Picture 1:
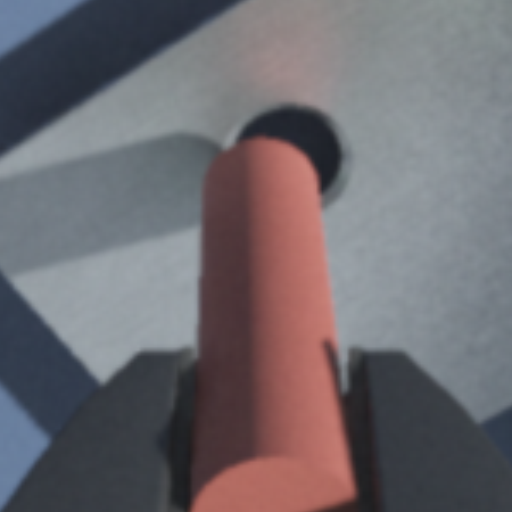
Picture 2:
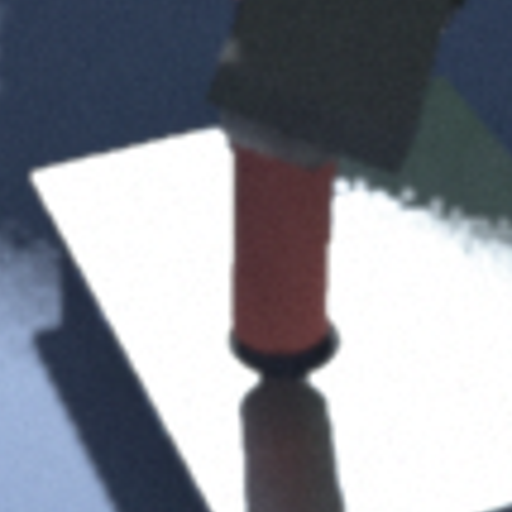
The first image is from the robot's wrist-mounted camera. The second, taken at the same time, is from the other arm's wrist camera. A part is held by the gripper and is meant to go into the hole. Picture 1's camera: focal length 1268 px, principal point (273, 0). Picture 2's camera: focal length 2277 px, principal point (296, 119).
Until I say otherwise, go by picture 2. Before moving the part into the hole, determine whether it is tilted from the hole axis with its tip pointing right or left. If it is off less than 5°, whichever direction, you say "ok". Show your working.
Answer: Tip at (278, 318)
20 mm back along its center line: (282, 207)
If it were straight, that would be at (279, 208)
The difference has a component of 2.7 px right
At about 7.29 px/mm, that's 2.7 / 7.29 = 0.4 mm
Its rear end leans asin(0.4 / 20) = 1° that way, so its tip points left
Answer: ok

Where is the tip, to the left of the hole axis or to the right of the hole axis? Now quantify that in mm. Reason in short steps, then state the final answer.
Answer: Tip at (278, 318), hole at (284, 340)
Gap along the axis ≈ 7.3 mm
Pushed straight in, it lands at (278, 357)
Its miss has a component of 5.4 px left
Scale that way ≈ 6.91 px/mm
Offset = 5.4 / 6.91 = 0.8 mm
Answer: Left, 0.8 mm

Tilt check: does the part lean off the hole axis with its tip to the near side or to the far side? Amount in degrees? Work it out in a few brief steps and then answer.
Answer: If it were straight, the part would be seen about 49° from end-on
It's seen about 49° from end-on
Its rear end leans 49 - 49 = 0°
Answer: 0°

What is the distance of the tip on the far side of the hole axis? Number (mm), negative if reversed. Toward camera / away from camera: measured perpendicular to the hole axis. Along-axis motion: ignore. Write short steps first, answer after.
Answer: Picture 2: tip at (278, 318), hole at (284, 340)
Picture 1: tip at (259, 189), hole at (287, 162)
Let g be the gap along the axis, d the offset away from picture 2's camera, and s the offset to the right in picture 2
s ≈ -0.8 mm
In picture 2 it looks 3.0 mm out along the axis: 0.75 g + 0.66 d = 3.0
In picture 1 it looks -3.7 mm across the axis (right is positive): 0.99 d + 0.13 s = -3.7
Solving: g = 7.2 mm, d = -3.6 mm
Answer: -3.6
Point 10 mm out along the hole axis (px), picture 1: (289, 200)
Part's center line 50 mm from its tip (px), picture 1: (272, 474)
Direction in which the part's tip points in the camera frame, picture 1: [-0.03, -0.37, 0.93]
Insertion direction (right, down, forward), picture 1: [-0.02, -0.36, 0.93]
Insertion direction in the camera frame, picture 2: [-0.01, 0.81, 0.59]
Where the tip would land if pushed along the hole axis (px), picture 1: (259, 162)
